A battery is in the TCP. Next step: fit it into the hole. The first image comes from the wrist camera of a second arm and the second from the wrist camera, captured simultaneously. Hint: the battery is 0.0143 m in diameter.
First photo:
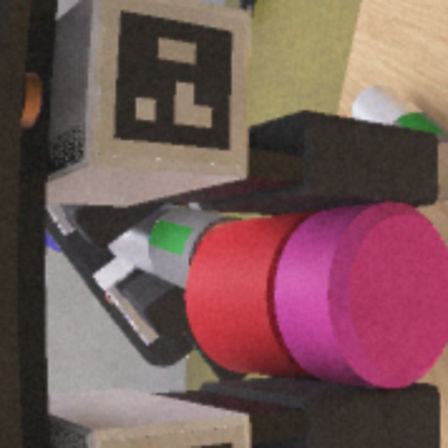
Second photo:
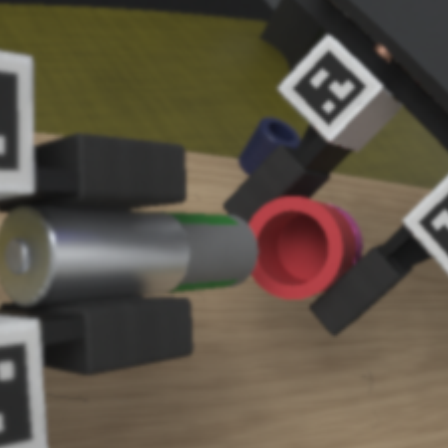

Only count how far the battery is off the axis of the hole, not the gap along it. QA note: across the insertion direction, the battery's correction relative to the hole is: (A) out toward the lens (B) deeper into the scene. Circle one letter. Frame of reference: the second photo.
A
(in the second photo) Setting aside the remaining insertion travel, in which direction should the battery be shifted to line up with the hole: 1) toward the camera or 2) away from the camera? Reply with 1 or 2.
1
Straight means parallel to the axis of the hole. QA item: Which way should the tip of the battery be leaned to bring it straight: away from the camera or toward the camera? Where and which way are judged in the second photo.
The tip should be leaned 15° away from the camera.
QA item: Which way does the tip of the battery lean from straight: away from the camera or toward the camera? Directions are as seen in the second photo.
The tip leans 15° toward the camera.
